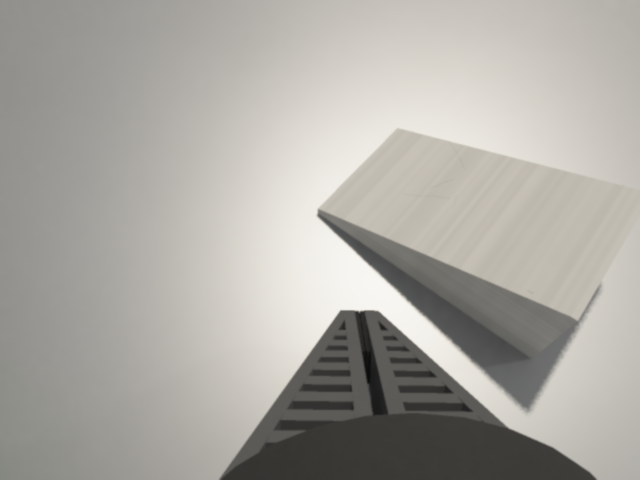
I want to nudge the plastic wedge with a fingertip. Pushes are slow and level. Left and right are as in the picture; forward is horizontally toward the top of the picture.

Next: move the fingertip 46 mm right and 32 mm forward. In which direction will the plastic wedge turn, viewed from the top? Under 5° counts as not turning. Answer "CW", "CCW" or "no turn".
no turn

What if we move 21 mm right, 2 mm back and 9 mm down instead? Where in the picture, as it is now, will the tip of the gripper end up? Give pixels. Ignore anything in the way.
[422, 339]

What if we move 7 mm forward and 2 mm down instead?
[357, 306]

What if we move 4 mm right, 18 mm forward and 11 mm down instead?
[367, 287]
